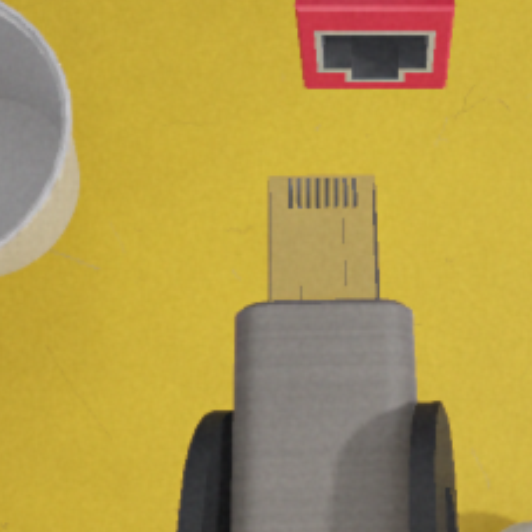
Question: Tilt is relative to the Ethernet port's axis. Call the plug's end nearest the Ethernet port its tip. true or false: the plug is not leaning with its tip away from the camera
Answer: true
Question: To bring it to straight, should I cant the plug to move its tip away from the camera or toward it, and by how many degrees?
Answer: Tip away from the camera, 2°
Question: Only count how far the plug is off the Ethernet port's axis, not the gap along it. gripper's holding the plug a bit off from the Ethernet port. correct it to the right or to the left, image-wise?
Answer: to the right
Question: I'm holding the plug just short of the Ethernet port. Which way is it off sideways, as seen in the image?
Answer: Left.
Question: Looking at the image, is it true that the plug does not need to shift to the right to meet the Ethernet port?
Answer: No
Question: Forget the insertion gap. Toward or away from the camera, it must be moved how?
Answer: Toward the camera
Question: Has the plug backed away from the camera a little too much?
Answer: Yes
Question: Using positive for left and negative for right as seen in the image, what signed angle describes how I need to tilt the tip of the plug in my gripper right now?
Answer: -2°
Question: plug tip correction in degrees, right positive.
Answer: 2
